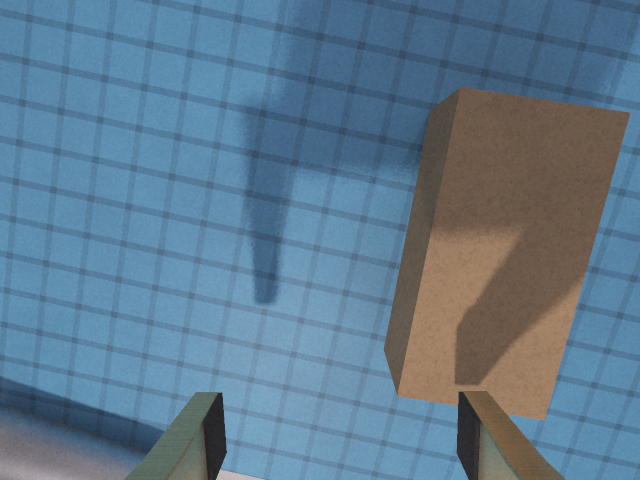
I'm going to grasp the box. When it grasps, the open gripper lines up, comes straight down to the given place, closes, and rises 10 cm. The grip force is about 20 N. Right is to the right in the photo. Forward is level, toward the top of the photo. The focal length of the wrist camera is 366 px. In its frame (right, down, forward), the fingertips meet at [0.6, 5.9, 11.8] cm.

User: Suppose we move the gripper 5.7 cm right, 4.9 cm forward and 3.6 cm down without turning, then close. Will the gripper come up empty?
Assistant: No.
